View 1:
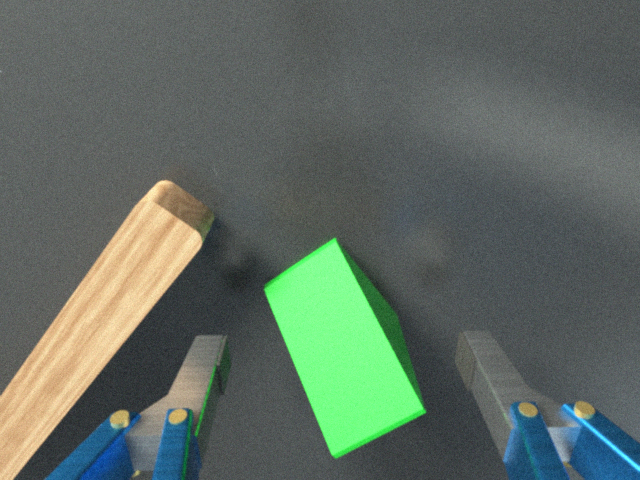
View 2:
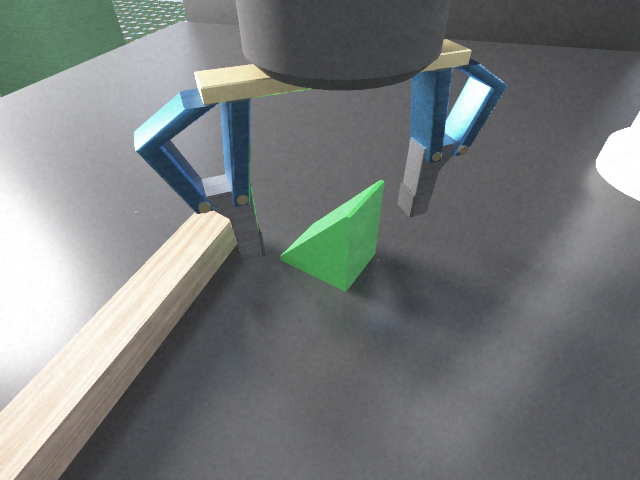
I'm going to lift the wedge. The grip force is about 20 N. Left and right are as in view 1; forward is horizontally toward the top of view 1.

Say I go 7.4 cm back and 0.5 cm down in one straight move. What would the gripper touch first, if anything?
Nothing
